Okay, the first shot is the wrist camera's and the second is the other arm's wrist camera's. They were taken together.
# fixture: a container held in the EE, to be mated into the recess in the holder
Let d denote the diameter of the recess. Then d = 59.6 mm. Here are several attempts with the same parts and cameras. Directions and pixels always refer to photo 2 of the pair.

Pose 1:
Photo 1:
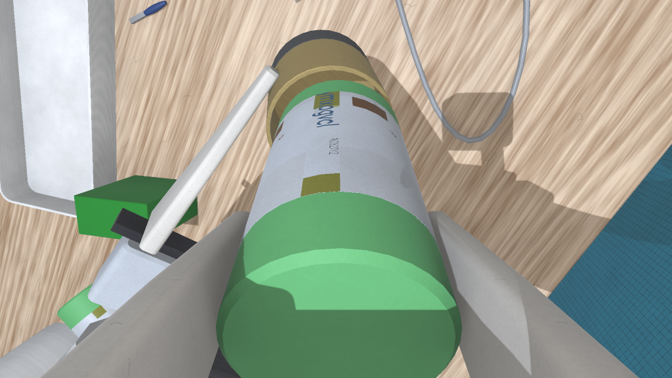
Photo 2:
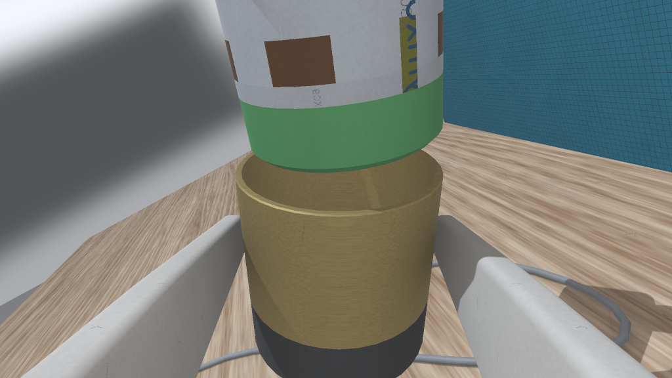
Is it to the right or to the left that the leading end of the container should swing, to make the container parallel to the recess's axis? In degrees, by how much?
left, 7 degrees
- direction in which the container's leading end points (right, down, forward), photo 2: [0.12, 0.88, 0.46]

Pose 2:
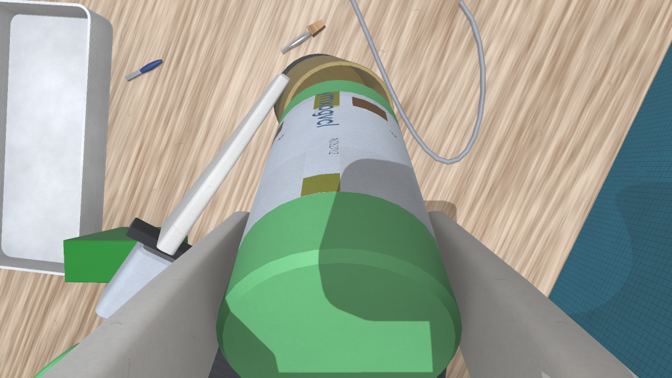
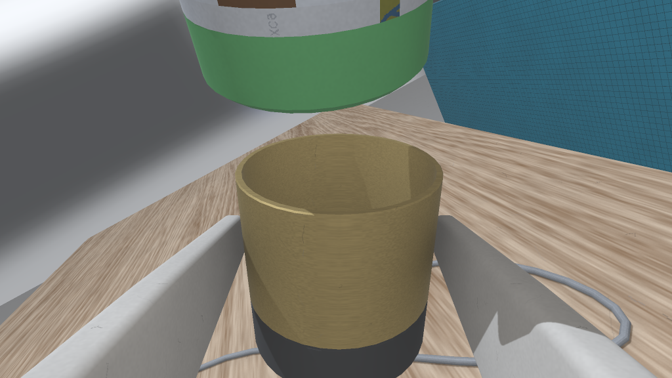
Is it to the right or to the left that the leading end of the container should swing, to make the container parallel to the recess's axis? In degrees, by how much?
left, 4 degrees
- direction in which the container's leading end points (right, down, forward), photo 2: [0.06, 0.74, 0.67]

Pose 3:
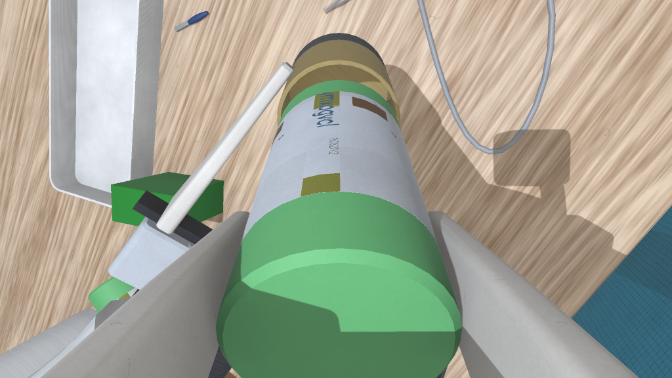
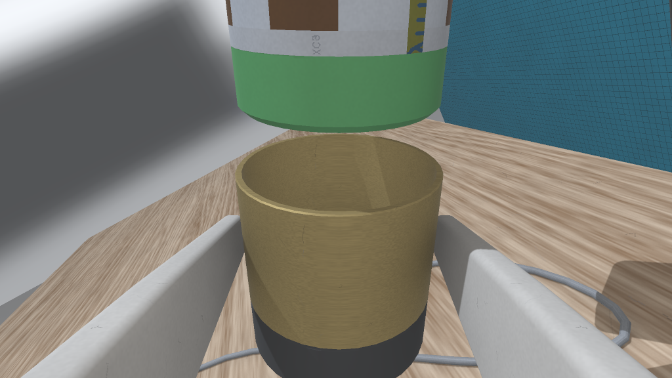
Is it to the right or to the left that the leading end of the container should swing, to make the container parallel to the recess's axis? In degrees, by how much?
0 degrees
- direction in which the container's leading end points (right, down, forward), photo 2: [0.00, 0.90, 0.44]

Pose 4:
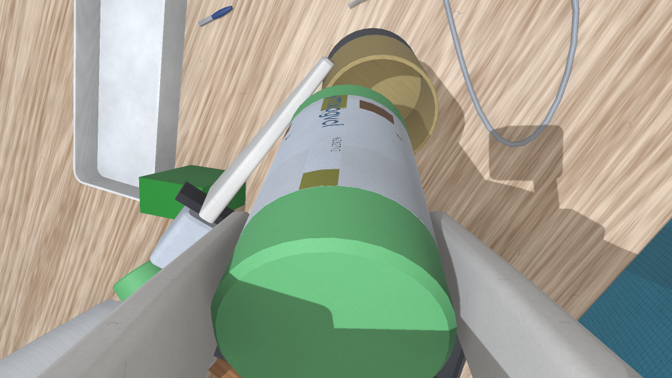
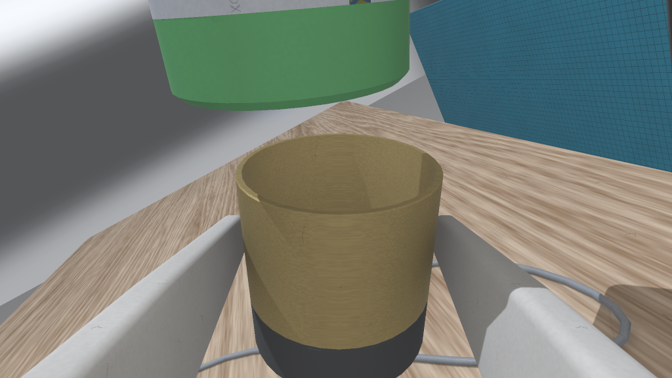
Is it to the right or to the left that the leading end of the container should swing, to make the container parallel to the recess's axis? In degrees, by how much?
left, 4 degrees
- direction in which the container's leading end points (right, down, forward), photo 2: [0.07, 0.90, 0.43]

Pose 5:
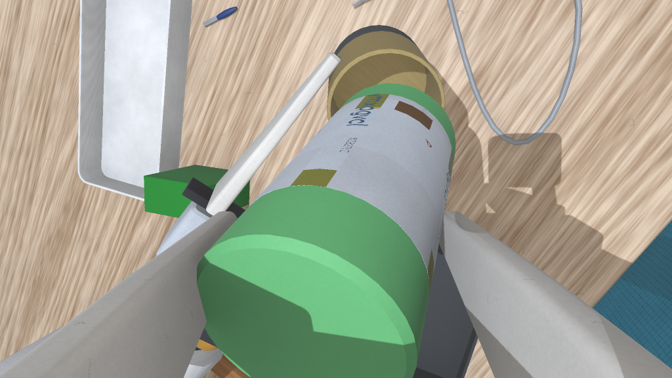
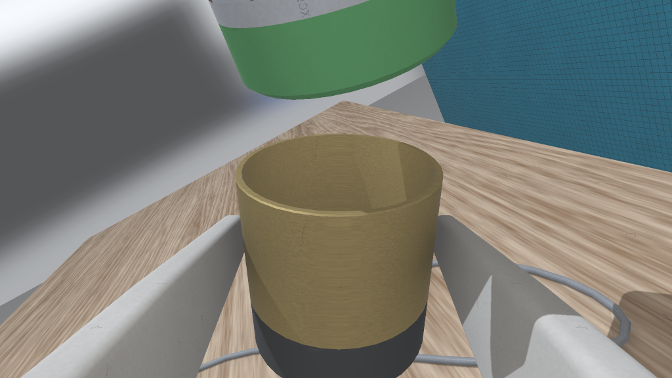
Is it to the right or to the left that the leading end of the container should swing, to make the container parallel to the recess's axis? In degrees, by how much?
left, 14 degrees
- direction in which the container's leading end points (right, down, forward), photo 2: [0.25, 0.77, 0.59]

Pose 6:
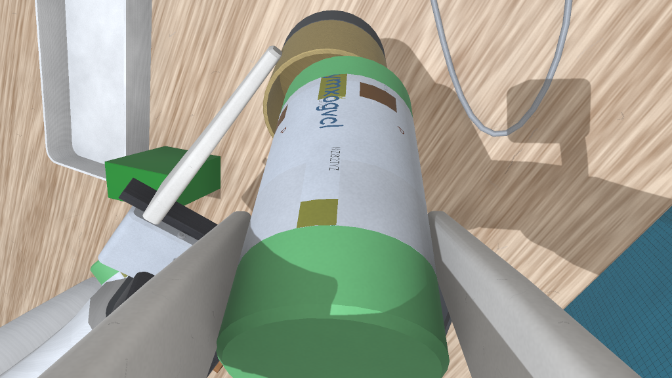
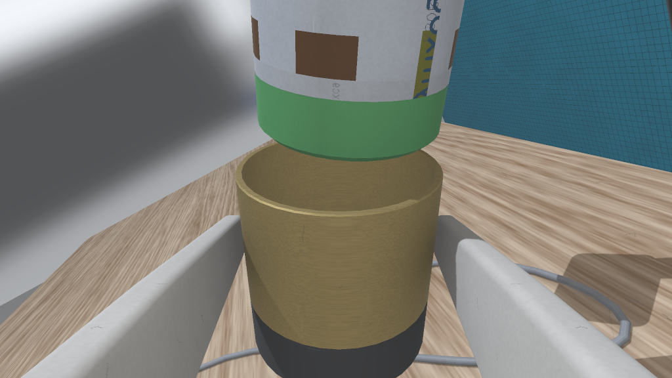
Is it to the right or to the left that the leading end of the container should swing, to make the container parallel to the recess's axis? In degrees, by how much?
right, 3 degrees
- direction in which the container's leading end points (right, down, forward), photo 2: [-0.05, 0.85, 0.52]
